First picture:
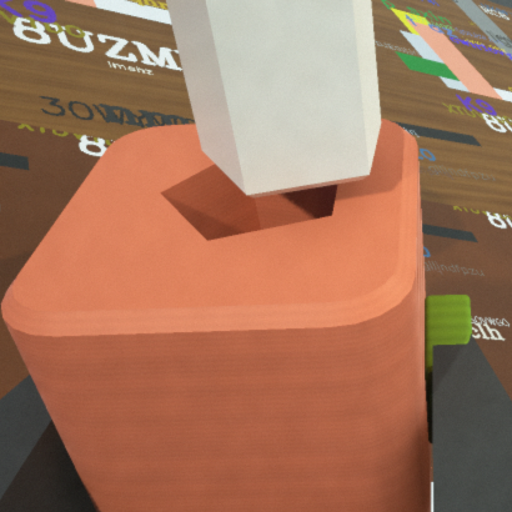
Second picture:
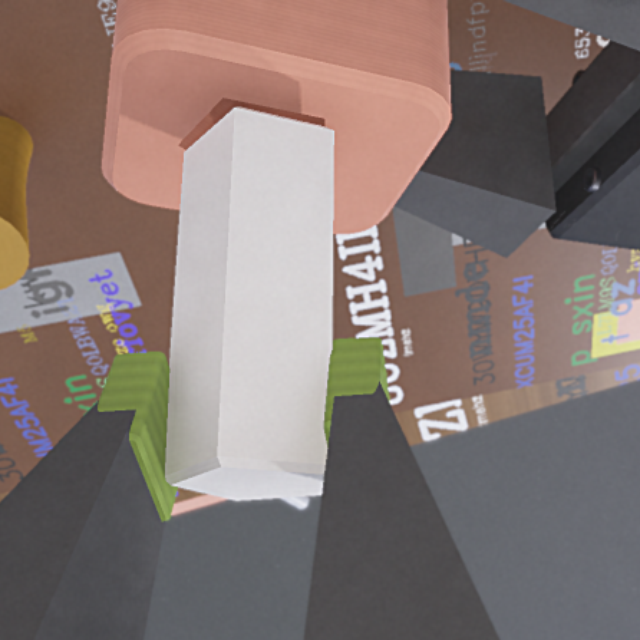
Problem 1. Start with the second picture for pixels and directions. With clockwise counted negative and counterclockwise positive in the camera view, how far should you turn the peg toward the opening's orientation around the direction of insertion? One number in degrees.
+3°
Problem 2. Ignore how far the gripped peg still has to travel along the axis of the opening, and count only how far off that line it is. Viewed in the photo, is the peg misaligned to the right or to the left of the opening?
Right
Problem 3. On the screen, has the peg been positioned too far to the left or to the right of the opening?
It has been positioned too far to the right.
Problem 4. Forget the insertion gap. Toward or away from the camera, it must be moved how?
Away from the camera
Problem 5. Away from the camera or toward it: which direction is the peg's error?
Toward the camera.
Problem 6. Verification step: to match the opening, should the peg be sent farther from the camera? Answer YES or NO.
YES
